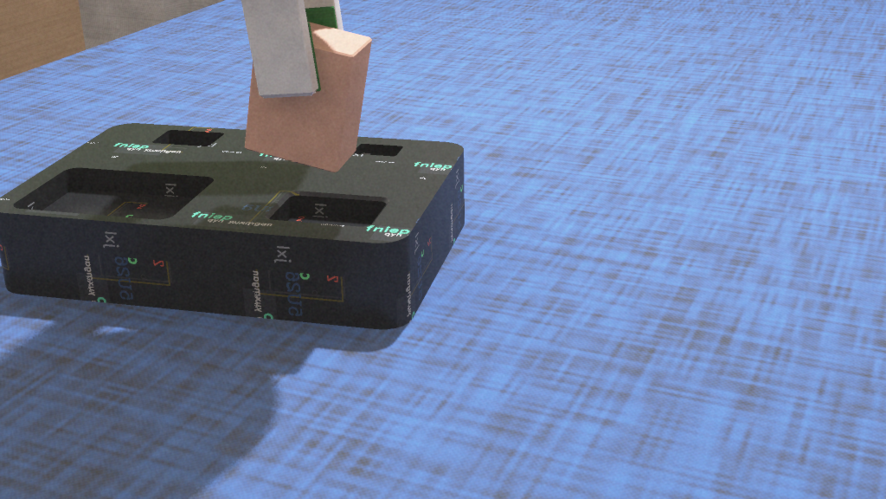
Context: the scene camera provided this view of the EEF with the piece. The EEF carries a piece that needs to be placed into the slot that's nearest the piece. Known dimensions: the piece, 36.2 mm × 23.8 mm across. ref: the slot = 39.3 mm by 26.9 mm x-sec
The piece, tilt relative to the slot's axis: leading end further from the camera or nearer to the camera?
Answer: further
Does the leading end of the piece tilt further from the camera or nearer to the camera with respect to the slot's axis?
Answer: further
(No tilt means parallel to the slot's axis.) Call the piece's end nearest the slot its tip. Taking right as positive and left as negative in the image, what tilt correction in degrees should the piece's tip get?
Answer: 10°
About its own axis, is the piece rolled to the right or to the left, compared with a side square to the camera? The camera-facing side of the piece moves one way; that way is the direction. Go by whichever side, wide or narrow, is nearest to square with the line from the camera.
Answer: left
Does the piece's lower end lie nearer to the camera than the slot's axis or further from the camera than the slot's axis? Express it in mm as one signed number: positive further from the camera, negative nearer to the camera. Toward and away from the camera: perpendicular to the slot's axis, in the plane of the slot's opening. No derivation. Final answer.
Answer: 4
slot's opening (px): (328, 208)
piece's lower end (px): (300, 150)
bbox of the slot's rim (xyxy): [266, 191, 387, 225]
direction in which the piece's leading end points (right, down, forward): [-0.17, 0.87, 0.47]
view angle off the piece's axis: 66 degrees
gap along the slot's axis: 22 mm
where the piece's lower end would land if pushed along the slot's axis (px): (304, 205)
